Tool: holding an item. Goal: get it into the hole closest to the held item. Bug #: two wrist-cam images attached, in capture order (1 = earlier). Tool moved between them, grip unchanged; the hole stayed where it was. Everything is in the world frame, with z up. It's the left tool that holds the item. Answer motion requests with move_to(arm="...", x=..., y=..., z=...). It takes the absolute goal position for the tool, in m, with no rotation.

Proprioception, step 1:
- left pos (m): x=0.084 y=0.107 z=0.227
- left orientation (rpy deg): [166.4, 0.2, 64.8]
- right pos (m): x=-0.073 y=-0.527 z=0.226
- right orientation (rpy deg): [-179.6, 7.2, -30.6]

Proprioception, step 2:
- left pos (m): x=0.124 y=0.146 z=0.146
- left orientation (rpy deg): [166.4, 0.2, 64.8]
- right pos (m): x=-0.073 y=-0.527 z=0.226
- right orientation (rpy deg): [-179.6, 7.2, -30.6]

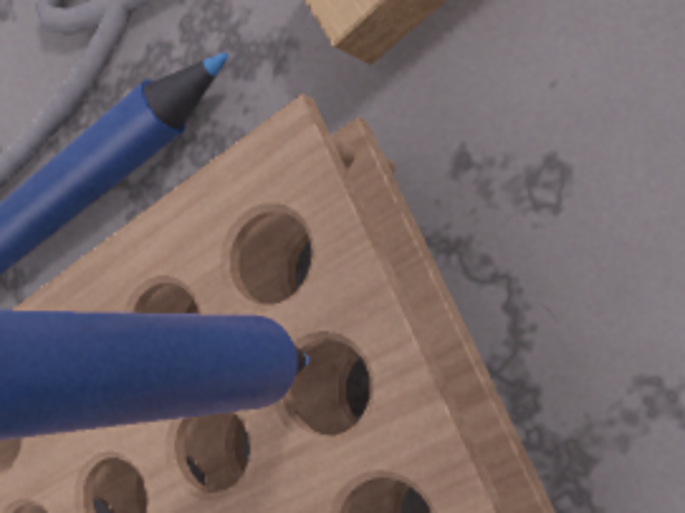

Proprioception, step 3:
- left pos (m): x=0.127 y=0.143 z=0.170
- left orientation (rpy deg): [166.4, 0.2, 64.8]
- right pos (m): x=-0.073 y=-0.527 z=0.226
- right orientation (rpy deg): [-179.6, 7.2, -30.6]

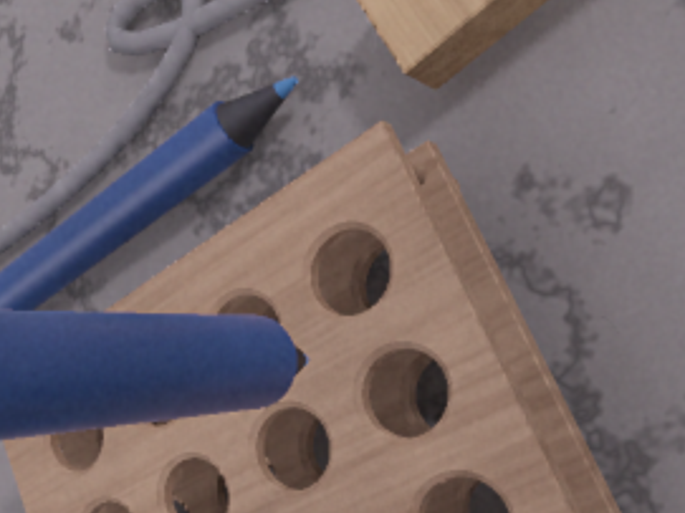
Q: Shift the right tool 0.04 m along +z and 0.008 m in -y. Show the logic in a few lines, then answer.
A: Now at x=-0.073 y=-0.527 z=0.226
Move by x=0.000 y=-0.008 z=0.040
x: -0.073 + 0.000 = -0.073
y: -0.527 - 0.008 = -0.535
z: 0.226 + 0.040 = 0.266
Final answer: move_to(arm="right", x=-0.073, y=-0.535, z=0.266)
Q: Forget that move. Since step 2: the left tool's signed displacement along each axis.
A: x=0.003 y=-0.003 z=0.024
